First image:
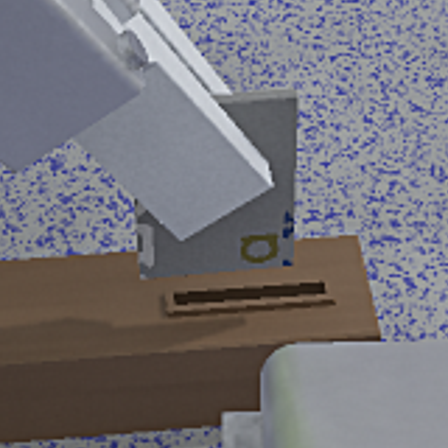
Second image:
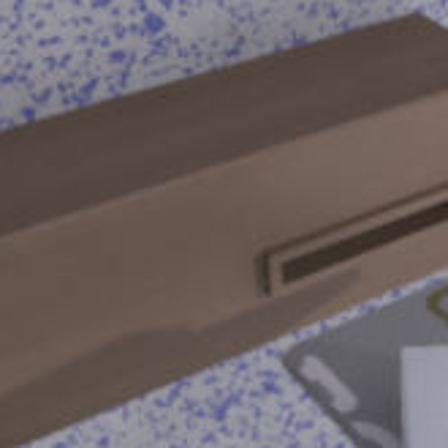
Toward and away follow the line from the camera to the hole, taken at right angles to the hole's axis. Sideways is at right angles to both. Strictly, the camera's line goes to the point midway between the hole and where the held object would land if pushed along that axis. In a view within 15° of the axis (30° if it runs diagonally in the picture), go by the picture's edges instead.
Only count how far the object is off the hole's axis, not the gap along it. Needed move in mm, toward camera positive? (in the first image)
-3.2 mm

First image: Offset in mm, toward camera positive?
3.2 mm

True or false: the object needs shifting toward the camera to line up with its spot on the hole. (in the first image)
False

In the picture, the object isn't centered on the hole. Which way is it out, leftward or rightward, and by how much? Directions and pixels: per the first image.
Leftward, 5.3 mm

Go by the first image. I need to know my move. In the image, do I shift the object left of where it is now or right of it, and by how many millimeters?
Right of it, 5.3 mm
